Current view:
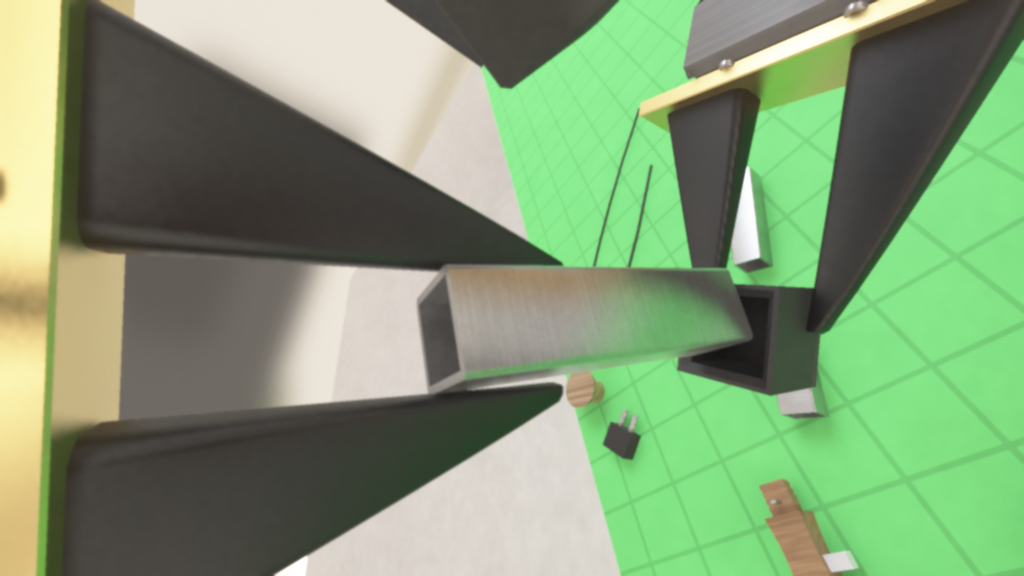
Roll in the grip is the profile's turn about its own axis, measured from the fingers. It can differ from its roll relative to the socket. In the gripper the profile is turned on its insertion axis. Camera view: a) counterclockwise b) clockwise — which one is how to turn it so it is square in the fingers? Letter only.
b

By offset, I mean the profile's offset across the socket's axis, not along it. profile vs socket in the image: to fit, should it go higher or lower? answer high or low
low

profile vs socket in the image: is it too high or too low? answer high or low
high

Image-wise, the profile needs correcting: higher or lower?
Lower

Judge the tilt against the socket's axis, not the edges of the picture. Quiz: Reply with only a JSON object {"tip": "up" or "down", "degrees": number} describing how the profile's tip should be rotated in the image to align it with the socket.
{"tip": "down", "degrees": 2}

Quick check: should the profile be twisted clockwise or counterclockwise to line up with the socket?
clockwise

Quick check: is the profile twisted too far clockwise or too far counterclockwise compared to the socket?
counterclockwise

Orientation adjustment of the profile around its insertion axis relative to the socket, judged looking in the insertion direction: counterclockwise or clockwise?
clockwise

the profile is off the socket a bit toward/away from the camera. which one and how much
away, 2.4 mm

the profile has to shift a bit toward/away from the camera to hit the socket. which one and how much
toward, 2.4 mm
